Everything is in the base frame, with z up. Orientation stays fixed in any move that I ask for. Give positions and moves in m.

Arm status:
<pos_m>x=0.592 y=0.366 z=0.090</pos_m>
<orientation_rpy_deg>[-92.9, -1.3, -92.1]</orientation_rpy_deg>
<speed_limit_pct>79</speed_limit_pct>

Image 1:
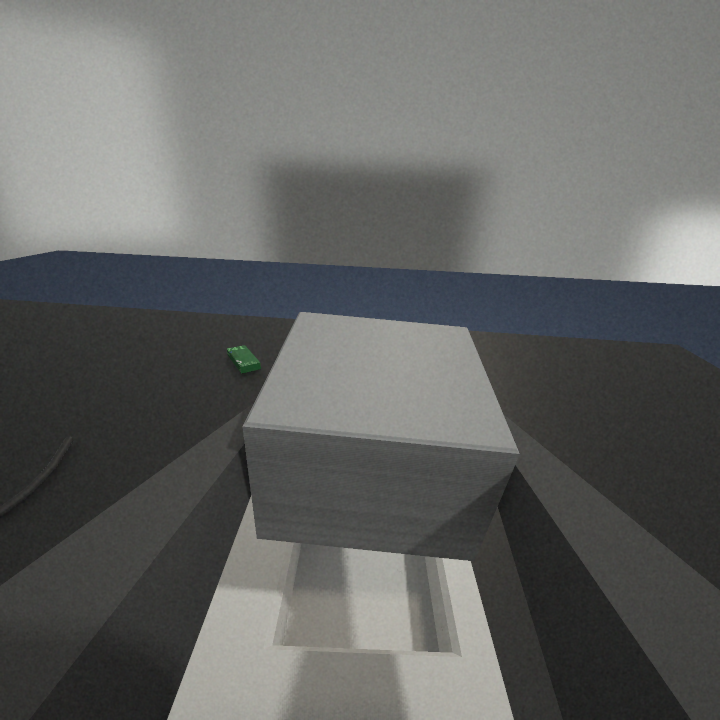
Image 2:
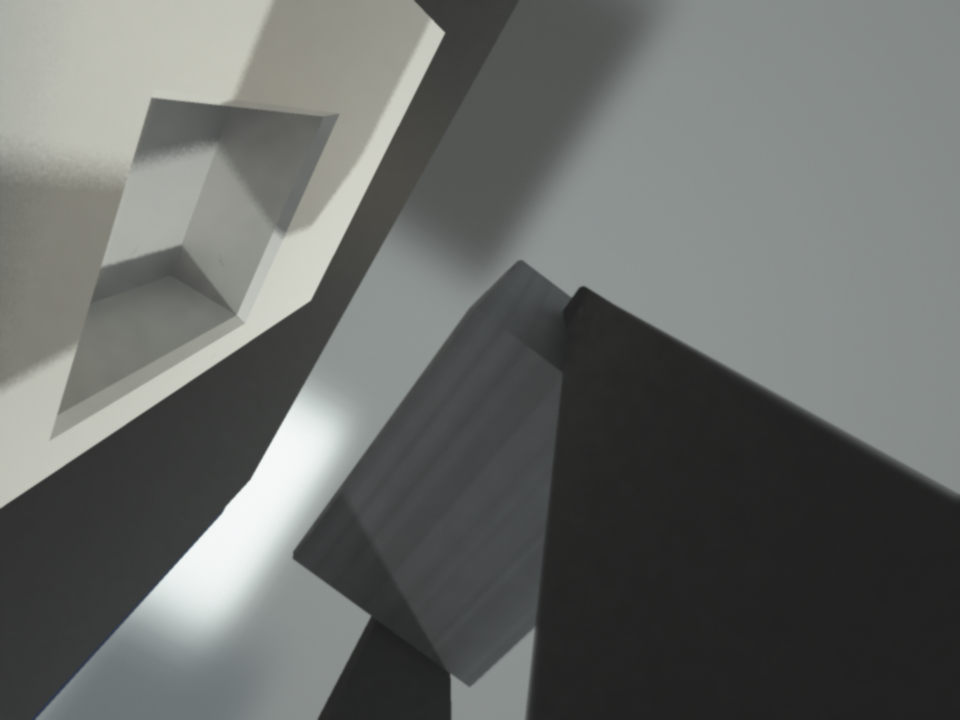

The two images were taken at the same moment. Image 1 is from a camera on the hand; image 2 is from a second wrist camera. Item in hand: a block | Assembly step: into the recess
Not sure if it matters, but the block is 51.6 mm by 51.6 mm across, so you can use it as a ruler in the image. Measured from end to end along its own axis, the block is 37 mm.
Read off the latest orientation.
[-92.9, -1.3, -92.1]
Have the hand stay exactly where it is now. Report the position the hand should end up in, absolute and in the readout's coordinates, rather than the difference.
x=0.592 y=0.366 z=0.090
